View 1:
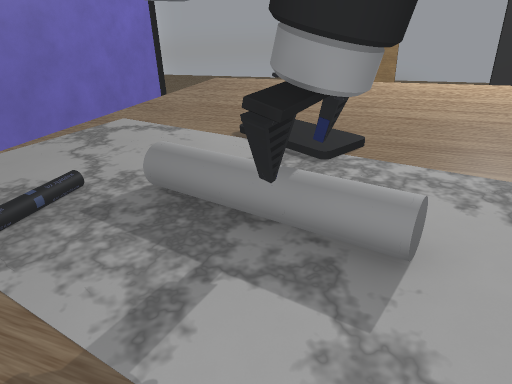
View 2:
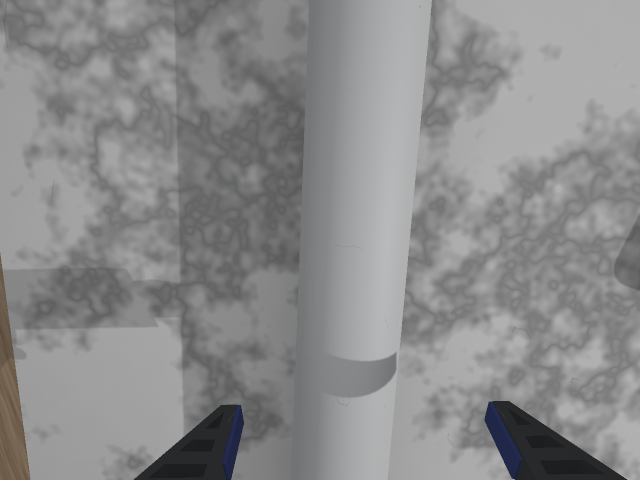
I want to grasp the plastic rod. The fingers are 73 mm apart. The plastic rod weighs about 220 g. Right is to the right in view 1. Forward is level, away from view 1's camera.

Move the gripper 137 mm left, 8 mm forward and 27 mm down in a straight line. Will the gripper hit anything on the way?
Yes.
